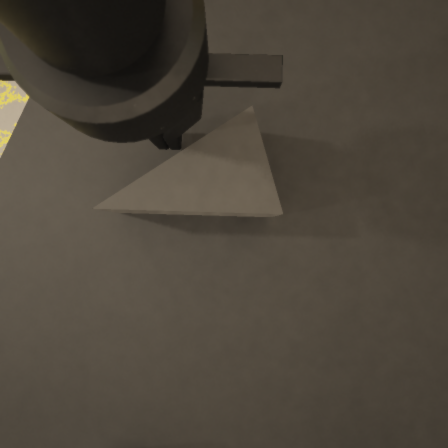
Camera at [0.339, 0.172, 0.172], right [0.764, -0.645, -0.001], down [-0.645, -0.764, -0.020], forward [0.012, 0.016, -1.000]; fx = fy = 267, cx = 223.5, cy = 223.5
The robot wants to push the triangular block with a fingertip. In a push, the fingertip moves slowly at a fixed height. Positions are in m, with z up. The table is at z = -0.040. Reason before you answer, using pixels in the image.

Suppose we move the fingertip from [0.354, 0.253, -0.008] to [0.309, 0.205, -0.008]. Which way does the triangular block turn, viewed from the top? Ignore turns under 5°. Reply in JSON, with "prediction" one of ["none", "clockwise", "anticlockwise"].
Center of mass: [210, 181]
Path: [163, 123] to [157, 220]
Looking along the push, its line passes 0.033 m right of the center of mass.
Pushing on the right turns it counterclockwise.
Answer: {"prediction": "anticlockwise"}
